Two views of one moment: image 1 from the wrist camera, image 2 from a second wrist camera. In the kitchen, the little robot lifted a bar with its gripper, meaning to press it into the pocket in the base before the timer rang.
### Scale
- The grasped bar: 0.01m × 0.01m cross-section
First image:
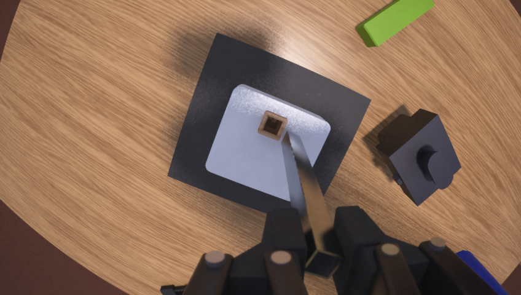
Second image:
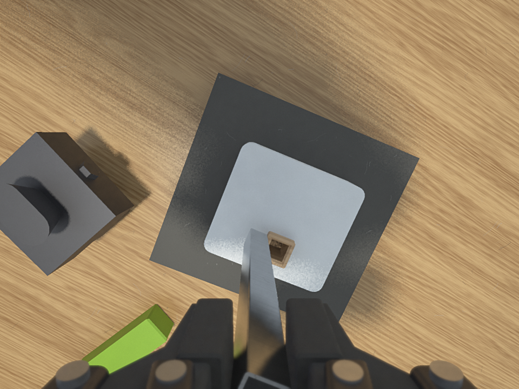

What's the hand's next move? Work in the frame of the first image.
Swing the bar's back end 3° up in the image, pivoting on its tip. Move the bar 11.9 mm left and 8.2 mm up in the image. Then slide it straight in.
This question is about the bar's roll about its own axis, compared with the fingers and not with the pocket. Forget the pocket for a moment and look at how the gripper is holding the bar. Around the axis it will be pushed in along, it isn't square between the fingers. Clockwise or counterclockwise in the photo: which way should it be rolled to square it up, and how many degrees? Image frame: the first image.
counterclockwise, 24 degrees
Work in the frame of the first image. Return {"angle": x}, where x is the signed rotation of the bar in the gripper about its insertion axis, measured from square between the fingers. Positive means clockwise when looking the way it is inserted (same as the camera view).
{"angle": 24}
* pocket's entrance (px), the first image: (272, 126)
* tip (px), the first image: (290, 139)
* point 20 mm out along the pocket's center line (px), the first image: (274, 133)
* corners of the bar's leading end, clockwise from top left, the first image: (287, 130), (300, 136), (293, 149), (280, 143)
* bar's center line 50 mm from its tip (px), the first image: (299, 170)
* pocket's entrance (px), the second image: (277, 251)
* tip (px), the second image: (255, 239)
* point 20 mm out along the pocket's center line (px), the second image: (279, 265)
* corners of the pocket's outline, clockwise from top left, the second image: (272, 239), (289, 246), (281, 262), (264, 256)
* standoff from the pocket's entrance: 4.6 mm
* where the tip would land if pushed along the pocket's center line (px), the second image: (255, 237)
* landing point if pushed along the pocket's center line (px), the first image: (289, 138)
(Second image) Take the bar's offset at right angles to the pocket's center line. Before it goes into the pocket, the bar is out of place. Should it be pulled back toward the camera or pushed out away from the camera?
Pushed out
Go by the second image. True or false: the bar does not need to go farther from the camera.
False
